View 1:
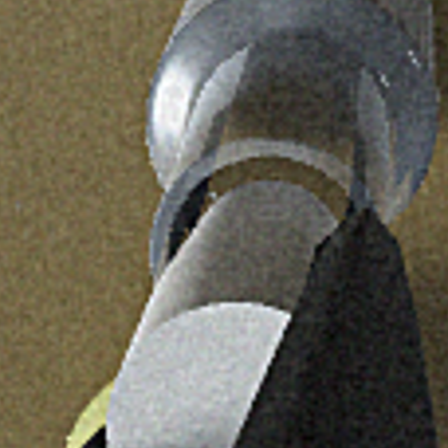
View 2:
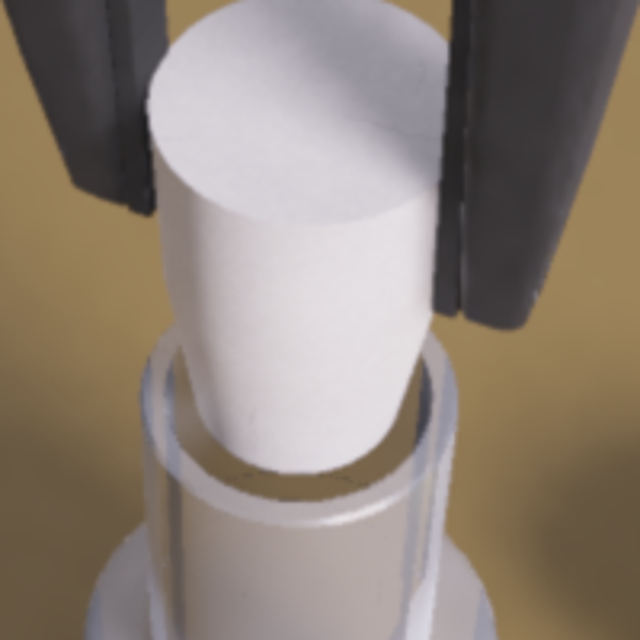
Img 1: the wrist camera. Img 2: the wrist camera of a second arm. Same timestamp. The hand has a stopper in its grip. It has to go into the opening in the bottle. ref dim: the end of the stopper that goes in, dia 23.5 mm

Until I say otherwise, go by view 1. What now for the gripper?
It's lined up and straight, so slide it straight in.
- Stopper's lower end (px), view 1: [268, 253]
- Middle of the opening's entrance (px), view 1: [267, 252]
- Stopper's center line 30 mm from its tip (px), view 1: [241, 388]
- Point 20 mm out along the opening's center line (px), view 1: [251, 336]
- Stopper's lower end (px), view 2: [296, 389]
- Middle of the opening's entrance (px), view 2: [297, 392]
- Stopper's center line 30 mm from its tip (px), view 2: [307, 162]
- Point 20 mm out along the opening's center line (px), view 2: [303, 247]
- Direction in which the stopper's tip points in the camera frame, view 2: [0.07, 0.57, 0.82]
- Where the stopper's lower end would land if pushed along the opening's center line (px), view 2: [296, 391]
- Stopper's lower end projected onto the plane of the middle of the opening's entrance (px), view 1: [268, 252]
